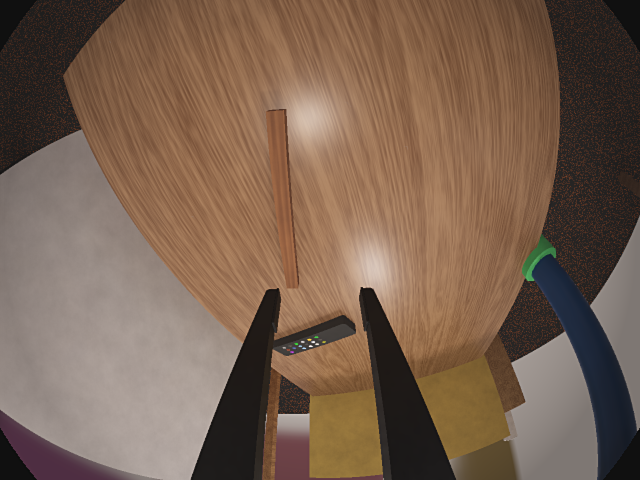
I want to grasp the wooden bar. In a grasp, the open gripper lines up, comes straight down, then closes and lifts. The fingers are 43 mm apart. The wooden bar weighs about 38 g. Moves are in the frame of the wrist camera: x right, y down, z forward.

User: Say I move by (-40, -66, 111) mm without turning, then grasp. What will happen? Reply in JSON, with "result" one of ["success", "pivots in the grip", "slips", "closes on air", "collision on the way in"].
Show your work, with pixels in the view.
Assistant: Open fingertips: (260, 204) and (301, 203)
Their height above the table: 20 mm
Way in: clear.
Between the pads: nothing. They close 3 mm short of it.
Answer: {"result": "closes on air"}
